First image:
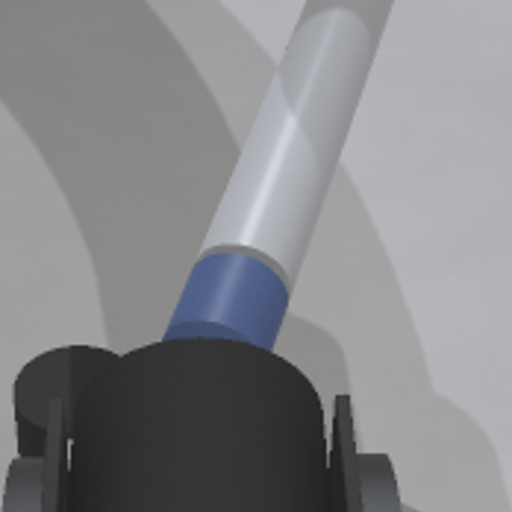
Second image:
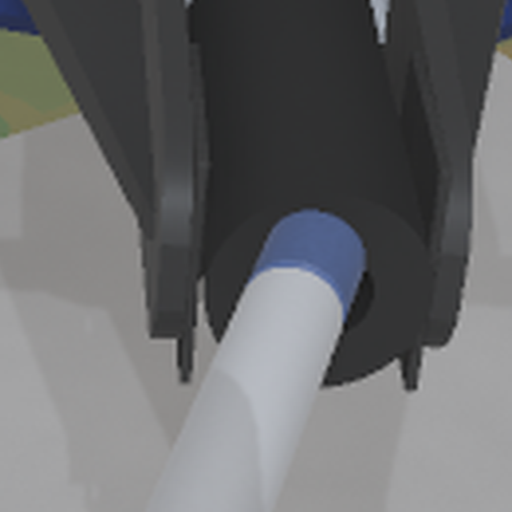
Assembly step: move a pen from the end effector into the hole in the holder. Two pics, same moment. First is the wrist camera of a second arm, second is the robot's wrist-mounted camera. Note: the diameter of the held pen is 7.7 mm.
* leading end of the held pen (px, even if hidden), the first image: x=208, y=369
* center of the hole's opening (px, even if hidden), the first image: x=198, y=424
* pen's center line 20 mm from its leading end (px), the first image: x=275, y=194
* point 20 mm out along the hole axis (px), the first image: x=194, y=239
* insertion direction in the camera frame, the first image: [0.04, 0.64, -0.77]
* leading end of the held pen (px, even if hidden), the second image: x=318, y=249
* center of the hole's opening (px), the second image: x=319, y=294
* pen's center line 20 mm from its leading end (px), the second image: x=258, y=393
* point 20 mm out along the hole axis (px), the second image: x=343, y=449
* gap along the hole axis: 1.0 mm
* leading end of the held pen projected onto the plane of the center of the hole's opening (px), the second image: x=316, y=242
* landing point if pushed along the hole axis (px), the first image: x=208, y=379

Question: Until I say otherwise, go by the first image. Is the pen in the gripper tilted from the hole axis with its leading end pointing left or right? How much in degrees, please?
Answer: 16.8° left

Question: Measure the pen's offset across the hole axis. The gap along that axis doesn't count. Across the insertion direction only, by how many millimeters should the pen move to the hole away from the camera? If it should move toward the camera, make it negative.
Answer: +4.7 mm

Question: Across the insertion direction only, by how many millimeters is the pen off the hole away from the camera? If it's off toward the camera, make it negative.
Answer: -4.7 mm

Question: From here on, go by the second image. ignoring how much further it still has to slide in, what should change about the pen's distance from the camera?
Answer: make it farther
